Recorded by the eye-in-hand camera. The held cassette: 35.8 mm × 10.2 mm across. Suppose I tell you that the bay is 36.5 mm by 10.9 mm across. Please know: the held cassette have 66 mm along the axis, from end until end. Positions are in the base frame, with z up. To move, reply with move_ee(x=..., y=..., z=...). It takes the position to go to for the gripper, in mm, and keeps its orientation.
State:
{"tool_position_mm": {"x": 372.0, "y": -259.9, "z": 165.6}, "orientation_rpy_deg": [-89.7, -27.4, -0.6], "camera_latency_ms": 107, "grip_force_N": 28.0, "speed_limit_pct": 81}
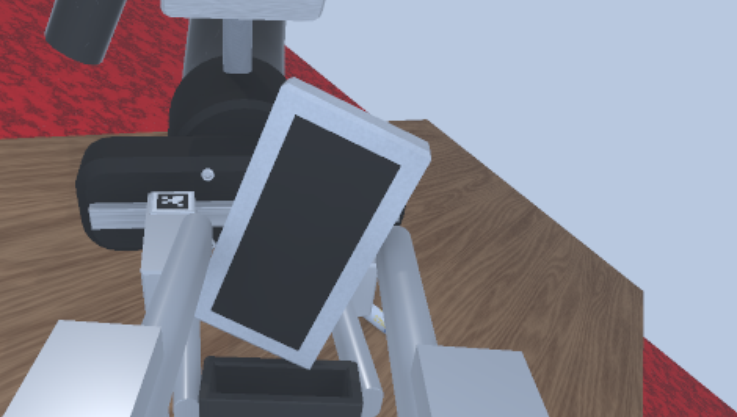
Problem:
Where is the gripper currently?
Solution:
{"x": 372.0, "y": -259.9, "z": 165.6}
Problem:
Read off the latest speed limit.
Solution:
81%
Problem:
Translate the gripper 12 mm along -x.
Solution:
move_ee(x=360.0, y=-259.9, z=165.6)
